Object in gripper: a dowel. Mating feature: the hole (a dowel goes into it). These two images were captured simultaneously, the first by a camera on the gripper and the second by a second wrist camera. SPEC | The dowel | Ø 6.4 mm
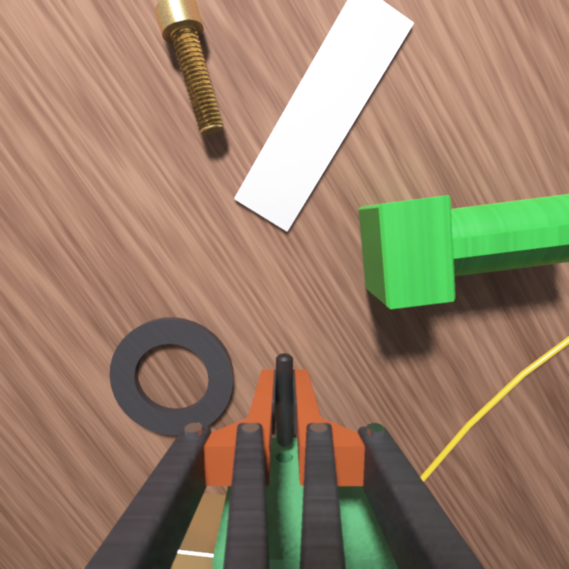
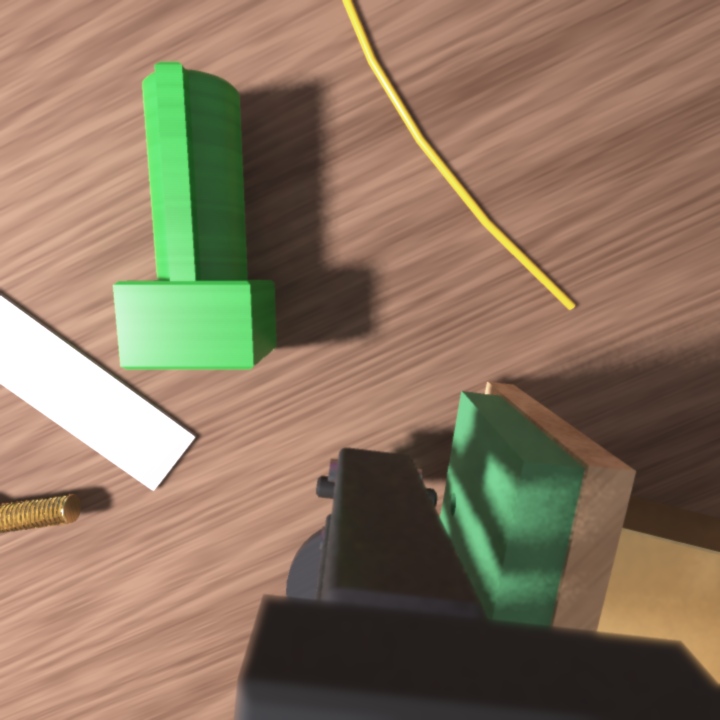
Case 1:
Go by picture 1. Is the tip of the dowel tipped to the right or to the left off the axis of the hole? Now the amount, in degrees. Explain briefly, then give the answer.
Tip at [284, 443]
30 mm back along its center line: [284, 370]
If it were straight, that would be at [284, 370]
The difference has a component of 0.0 px to the left
At about 2.67 px/mm, that's 0.0 / 2.67 = 0.0 mm
Its back end leans asin(0.0 / 30) = 0° that way
Answer: 0 degrees

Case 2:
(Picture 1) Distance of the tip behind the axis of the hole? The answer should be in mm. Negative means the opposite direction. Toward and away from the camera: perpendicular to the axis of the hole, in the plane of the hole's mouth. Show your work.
Picture 1: tip at [284, 443], hole at [284, 457]
Picture 2: tip at [435, 499], hole at [453, 504]
Let g be the gap along the axis, d the offset away from picture 1's camera, and s the offset to the right in picture 1
s ≈ 0.0 mm
In picture 1 it looks 5.0 mm out along the axis: 0.82 g + 0.58 d = 5.0
In picture 2 it looks 5.2 mm out along the axis: 0.97 g + 0.22 d - 0.11 s = 5.2
Solving: g = 5.0 mm, d = 1.5 mm
Answer: 1.5

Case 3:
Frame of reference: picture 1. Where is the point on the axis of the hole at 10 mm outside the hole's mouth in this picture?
[284, 433]

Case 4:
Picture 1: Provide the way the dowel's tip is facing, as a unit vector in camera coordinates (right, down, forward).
[0.00, 0.98, 0.18]

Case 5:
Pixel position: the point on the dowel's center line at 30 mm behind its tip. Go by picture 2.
[336, 488]

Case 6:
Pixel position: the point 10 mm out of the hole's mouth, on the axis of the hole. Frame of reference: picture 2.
[419, 500]

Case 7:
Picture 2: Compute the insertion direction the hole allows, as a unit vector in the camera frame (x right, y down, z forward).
[0.99, 0.12, 0.02]

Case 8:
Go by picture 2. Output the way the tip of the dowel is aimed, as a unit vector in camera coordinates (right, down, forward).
[0.99, 0.12, 0.02]

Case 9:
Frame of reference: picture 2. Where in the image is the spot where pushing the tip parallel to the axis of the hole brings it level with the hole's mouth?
[452, 501]

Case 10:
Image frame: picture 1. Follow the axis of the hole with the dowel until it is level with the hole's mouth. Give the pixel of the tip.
[284, 454]

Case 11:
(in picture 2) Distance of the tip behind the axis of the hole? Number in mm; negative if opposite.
1.4

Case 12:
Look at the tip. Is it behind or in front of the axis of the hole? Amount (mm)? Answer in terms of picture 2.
Behind, 1.4 mm
